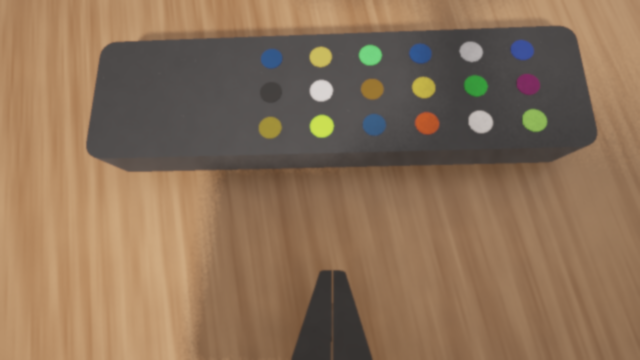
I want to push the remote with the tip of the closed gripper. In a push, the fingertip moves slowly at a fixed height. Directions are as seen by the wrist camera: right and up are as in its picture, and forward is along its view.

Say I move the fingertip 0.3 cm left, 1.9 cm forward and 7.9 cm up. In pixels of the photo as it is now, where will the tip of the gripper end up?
(321, 33)

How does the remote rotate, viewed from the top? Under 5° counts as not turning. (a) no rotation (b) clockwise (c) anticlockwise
b

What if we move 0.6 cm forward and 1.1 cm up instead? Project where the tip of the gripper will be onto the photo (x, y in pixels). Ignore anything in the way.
(331, 234)

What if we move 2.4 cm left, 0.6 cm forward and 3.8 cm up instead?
(255, 149)

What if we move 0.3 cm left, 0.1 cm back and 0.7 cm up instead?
(320, 254)
